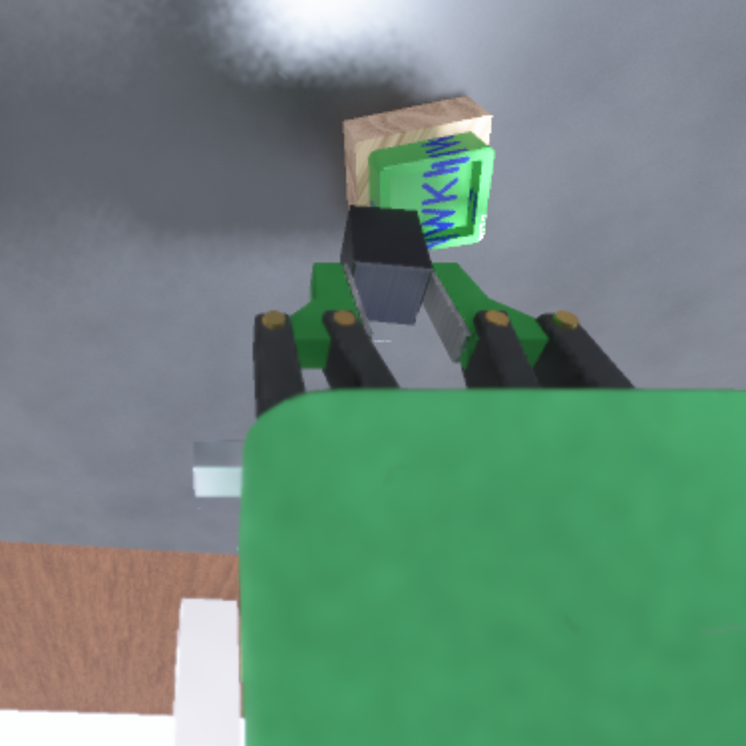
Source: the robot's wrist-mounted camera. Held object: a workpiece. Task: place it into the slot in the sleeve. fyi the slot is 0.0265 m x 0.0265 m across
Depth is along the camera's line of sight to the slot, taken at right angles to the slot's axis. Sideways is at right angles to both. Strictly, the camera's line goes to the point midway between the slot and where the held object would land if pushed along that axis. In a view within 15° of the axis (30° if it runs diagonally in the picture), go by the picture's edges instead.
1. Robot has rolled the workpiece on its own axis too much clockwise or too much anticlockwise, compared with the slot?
clockwise

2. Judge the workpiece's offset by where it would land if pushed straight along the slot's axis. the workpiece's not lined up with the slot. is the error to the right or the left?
to the left

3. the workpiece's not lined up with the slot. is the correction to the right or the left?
to the right

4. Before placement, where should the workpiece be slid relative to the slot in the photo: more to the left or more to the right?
It should be slid more to the right.

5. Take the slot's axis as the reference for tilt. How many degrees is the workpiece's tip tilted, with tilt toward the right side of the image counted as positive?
8°

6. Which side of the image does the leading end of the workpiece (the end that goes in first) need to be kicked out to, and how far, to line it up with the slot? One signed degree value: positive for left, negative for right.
8°

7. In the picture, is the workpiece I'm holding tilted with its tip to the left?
No
